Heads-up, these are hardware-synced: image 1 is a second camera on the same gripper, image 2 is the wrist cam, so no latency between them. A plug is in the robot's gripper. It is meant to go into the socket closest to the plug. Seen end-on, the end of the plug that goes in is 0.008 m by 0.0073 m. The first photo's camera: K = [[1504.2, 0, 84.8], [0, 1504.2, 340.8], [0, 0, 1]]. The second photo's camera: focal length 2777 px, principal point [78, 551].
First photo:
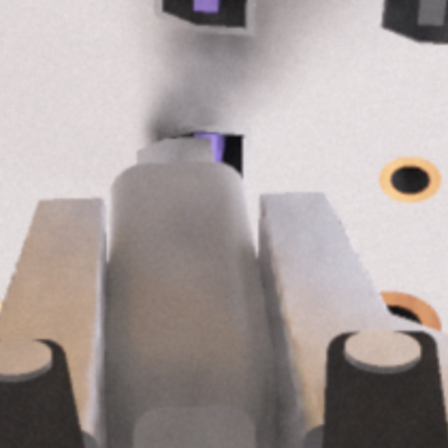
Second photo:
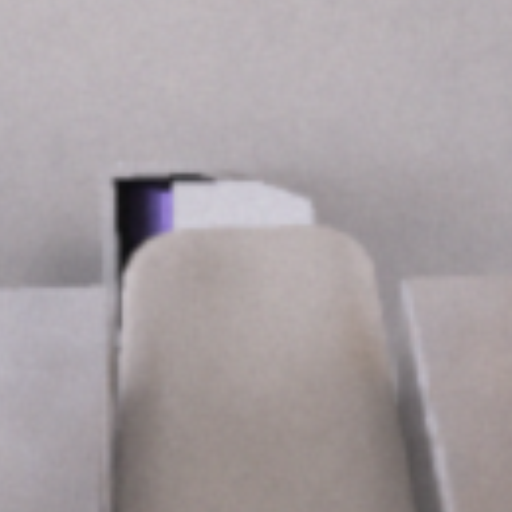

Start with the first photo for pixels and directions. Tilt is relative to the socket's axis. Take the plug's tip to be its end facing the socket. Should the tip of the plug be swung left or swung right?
It should be swung right.
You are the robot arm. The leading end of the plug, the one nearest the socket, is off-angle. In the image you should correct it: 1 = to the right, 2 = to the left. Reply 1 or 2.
1
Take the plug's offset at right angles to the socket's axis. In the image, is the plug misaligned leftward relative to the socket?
Yes
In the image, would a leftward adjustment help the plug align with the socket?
No
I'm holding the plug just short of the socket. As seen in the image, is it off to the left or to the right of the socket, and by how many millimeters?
To the left, 2.7 mm
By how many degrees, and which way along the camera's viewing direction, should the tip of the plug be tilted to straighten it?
20° toward the camera
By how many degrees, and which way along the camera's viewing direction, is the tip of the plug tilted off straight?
20° away from the camera
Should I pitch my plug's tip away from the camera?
No.
